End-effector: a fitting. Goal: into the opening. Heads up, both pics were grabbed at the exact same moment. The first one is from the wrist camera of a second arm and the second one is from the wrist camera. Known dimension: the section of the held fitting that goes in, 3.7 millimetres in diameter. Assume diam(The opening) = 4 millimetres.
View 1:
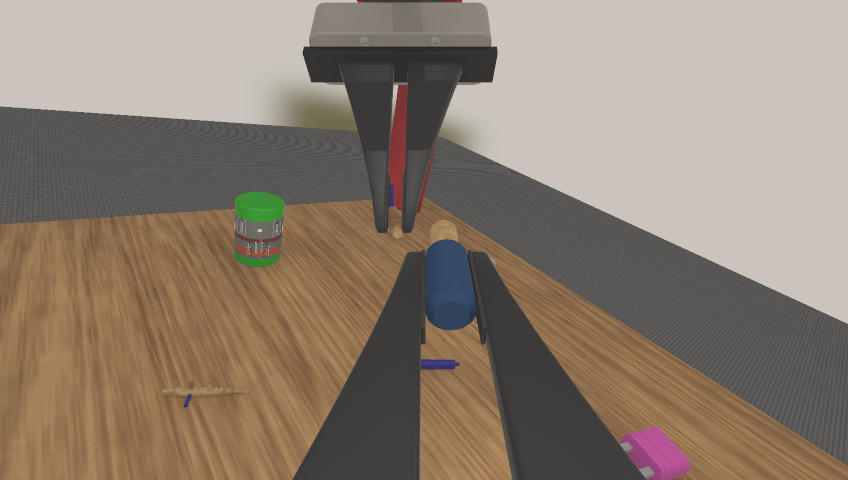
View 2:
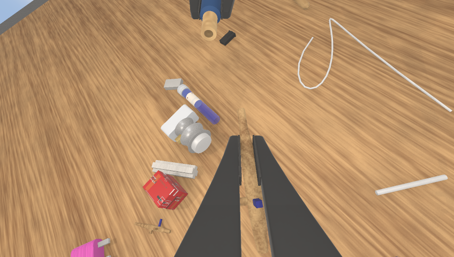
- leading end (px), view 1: (398, 234)
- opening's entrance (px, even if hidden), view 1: (443, 231)
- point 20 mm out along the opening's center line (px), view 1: (440, 201)
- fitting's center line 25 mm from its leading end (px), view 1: (393, 219)
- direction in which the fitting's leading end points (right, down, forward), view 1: [0.14, 0.25, -0.96]
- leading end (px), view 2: (240, 108)
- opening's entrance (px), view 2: (208, 34)
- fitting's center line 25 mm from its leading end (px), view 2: (249, 164)
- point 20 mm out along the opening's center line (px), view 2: (205, 66)
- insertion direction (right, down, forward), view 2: [0.02, -0.88, 0.48]
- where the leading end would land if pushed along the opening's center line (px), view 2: (240, 61)
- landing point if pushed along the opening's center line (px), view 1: (392, 282)

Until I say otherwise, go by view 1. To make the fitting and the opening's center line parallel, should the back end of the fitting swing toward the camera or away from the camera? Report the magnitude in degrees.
15° toward

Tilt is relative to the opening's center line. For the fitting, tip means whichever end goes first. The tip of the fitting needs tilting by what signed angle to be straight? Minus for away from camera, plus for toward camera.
-15°

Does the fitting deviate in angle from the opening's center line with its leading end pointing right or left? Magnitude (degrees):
8° right

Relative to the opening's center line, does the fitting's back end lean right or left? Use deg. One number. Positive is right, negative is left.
-8

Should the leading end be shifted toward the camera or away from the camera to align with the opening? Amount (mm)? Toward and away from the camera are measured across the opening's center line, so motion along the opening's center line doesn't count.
16.9 mm toward

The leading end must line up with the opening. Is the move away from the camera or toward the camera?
toward

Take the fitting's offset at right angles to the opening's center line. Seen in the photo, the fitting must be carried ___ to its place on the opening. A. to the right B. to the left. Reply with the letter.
A

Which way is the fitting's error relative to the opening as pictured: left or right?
Left
